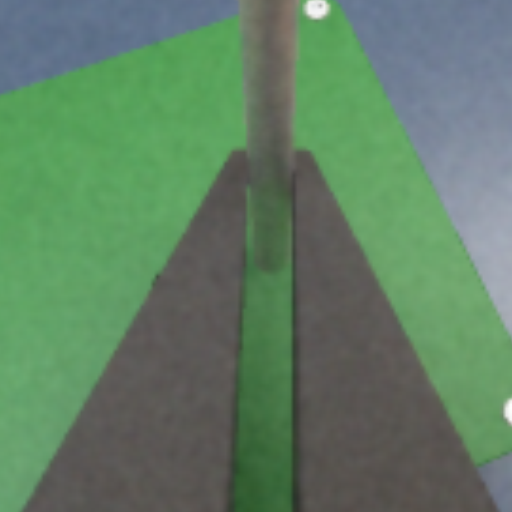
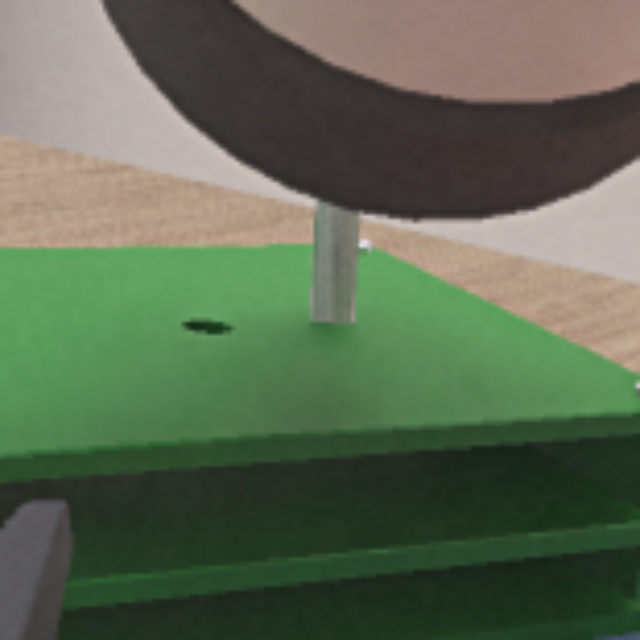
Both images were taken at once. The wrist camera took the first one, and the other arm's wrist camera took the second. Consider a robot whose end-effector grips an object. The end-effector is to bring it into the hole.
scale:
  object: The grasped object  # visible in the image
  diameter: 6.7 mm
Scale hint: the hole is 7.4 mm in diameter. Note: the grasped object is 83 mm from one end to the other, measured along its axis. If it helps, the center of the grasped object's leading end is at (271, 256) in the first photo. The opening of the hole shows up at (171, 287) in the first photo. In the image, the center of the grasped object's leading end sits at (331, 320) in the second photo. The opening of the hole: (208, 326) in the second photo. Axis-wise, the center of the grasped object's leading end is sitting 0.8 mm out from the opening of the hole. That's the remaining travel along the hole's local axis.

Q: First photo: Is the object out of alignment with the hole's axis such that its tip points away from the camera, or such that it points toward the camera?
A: toward

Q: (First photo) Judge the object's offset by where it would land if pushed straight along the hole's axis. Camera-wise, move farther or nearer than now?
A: Nearer

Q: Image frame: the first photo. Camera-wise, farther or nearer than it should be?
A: Farther
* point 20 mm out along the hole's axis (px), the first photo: (159, 257)
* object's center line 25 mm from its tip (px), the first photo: (271, 195)
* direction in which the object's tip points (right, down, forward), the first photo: [0.01, 0.49, 0.87]
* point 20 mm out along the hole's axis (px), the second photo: (217, 188)
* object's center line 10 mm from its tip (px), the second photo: (335, 252)
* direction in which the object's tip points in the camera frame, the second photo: [-0.07, 0.97, 0.23]
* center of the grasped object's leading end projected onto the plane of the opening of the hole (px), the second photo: (331, 325)
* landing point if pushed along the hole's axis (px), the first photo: (271, 257)
